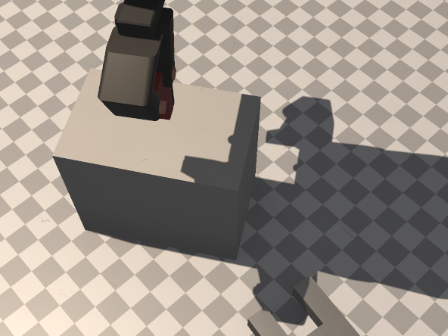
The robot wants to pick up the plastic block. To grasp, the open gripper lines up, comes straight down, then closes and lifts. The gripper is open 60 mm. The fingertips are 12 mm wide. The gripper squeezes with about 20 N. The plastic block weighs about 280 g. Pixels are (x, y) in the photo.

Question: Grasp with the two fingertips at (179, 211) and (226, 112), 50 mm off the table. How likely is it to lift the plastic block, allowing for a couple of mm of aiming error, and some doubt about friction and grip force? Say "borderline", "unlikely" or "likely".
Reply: likely
